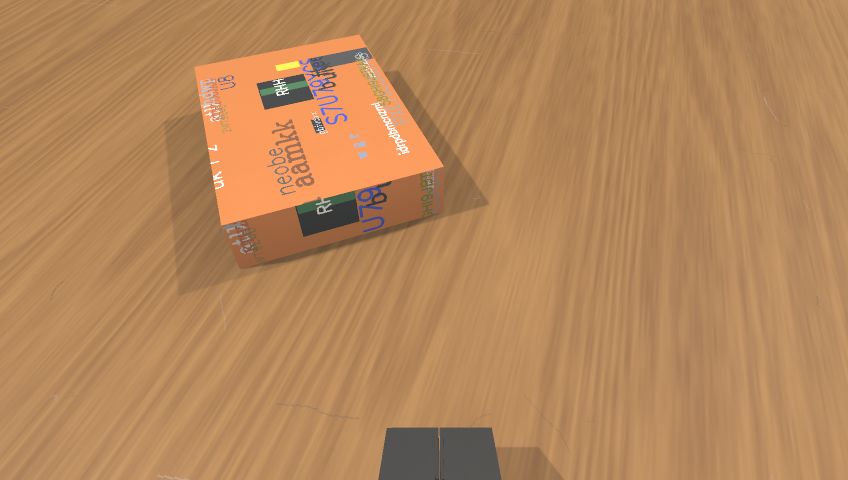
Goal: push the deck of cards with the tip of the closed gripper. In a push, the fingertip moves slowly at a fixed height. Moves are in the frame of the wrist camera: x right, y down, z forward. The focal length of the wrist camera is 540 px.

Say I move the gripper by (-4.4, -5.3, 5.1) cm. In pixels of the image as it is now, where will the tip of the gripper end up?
(283, 204)

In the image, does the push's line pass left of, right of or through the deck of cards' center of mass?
Left of it

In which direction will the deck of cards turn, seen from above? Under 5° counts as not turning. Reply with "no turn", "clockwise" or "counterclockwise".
clockwise

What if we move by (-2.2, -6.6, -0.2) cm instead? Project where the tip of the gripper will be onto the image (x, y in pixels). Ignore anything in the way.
(327, 119)
